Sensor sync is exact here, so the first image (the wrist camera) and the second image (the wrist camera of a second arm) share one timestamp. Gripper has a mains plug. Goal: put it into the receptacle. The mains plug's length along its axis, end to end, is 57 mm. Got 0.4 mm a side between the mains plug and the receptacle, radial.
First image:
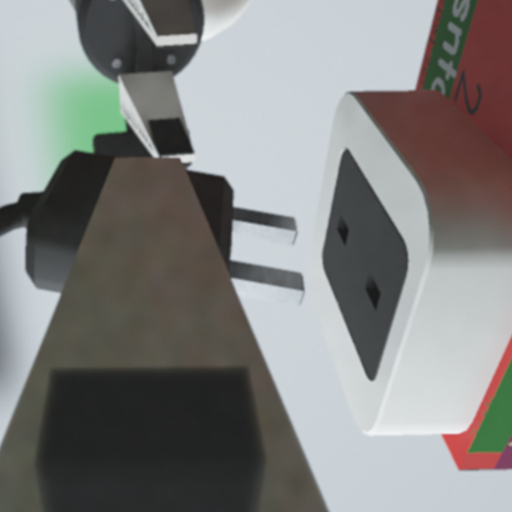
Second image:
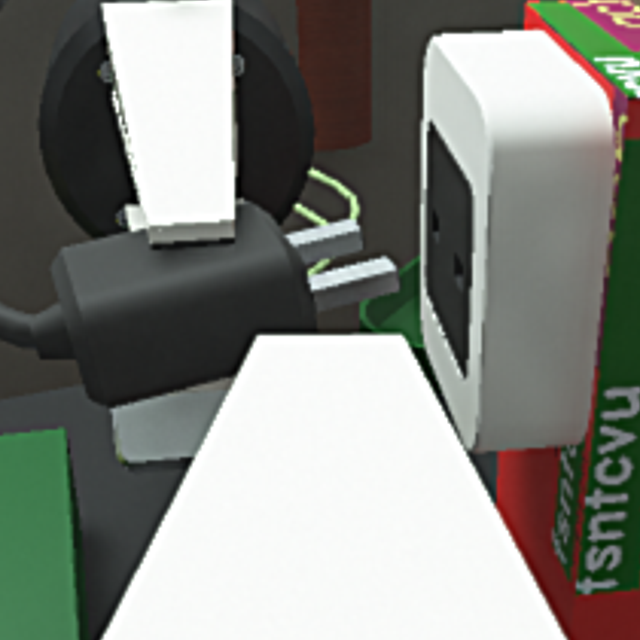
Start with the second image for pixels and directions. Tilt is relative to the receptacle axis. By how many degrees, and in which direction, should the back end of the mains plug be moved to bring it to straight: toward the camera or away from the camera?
5.8°, away from the camera
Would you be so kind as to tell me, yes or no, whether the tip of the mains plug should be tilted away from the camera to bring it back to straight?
No
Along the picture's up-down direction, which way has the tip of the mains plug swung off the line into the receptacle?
Upward
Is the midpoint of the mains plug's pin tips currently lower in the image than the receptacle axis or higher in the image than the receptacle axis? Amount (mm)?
0.0 mm
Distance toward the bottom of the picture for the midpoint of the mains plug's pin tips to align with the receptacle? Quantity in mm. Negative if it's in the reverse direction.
0.0
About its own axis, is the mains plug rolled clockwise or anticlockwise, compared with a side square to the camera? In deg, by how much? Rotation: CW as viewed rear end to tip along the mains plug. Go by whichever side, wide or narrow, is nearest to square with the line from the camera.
Clockwise, 22.0°
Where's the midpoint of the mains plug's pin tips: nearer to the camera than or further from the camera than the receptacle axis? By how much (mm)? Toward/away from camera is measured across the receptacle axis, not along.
Nearer, 0.1 mm
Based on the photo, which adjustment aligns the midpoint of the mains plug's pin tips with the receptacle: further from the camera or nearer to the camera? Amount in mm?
Further, 0.1 mm
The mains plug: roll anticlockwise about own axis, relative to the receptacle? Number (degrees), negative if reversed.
+1.5
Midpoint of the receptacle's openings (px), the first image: (356, 258)
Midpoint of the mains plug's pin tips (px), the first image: (298, 258)
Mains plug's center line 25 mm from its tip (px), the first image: (185, 238)
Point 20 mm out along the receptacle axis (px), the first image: (265, 259)
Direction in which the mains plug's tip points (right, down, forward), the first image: [0.98, 0.18, -0.04]
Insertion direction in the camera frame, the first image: [1.00, -0.02, 0.01]
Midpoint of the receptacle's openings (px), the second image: (446, 247)
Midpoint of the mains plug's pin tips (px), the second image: (376, 252)
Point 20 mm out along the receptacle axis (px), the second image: (336, 254)
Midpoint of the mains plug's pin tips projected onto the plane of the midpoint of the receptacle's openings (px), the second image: (446, 248)
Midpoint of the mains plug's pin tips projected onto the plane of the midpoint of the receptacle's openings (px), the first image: (356, 257)
